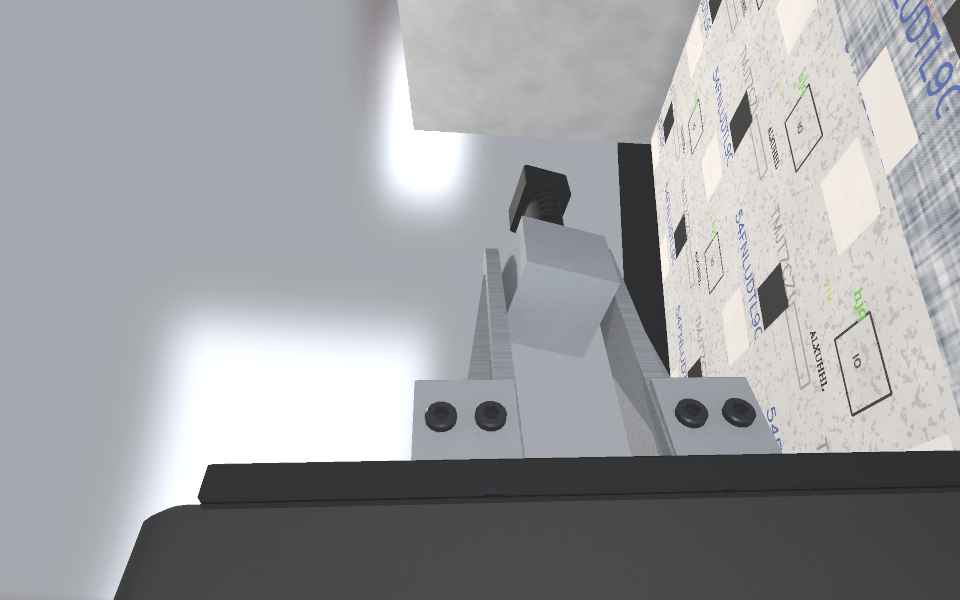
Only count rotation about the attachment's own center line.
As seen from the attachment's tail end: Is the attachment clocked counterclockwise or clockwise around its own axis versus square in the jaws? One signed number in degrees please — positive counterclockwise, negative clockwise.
-13.4
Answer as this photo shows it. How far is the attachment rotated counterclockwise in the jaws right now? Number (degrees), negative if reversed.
-13.4
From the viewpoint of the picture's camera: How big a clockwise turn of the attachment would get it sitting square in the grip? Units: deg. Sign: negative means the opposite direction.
-13.4
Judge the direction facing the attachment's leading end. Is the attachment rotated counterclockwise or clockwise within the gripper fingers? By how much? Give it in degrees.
counterclockwise, 13.4 degrees
